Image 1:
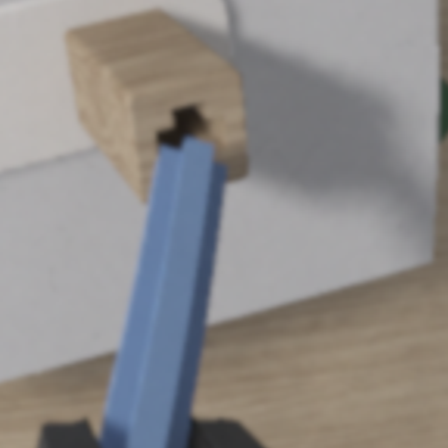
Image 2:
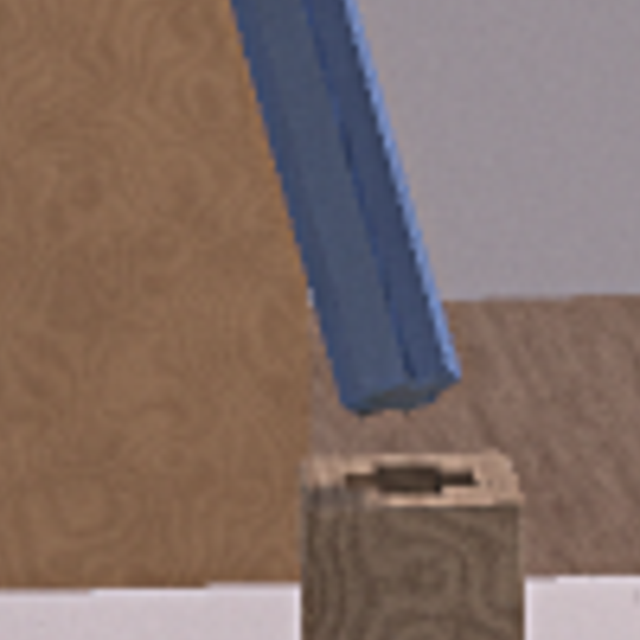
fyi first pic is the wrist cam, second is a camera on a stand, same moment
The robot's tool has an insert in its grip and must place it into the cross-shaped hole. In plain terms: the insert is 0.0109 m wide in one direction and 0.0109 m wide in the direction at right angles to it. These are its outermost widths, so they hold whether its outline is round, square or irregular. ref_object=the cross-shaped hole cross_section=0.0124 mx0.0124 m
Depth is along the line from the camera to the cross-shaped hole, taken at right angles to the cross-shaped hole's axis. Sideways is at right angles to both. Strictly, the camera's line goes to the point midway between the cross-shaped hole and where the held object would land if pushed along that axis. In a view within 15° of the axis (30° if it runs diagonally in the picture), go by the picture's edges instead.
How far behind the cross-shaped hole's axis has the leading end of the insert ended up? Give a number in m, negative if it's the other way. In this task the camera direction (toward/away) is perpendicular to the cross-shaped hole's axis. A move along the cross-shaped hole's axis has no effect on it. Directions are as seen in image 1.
-0.001
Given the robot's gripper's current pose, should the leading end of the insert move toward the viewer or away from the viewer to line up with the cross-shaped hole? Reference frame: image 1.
Away
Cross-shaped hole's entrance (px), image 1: (191, 139)
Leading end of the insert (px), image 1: (191, 163)
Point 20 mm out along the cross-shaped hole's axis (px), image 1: (242, 194)
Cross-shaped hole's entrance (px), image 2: (408, 480)
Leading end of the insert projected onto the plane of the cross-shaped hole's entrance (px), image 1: (175, 144)
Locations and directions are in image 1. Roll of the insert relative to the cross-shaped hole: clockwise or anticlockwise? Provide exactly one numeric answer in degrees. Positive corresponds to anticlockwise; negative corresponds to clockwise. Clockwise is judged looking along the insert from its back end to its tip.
-17
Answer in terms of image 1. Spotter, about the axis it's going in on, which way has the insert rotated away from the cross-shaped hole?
Clockwise
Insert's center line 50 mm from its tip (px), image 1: (145, 423)
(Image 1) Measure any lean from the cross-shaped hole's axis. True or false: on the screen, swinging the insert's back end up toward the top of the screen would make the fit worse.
False
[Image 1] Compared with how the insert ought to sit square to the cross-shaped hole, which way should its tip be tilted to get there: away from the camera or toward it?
Toward it
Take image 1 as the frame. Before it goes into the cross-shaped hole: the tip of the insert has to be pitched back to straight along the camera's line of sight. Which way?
Toward the lens
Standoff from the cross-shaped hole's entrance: 0.007 m
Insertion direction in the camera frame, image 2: [0.03, 0.95, 0.32]
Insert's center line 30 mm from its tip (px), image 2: (322, 106)
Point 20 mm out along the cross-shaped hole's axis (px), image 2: (407, 271)
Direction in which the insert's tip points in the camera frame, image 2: [0.25, 0.95, -0.19]
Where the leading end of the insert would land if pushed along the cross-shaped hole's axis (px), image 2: (404, 472)
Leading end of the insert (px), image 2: (403, 399)
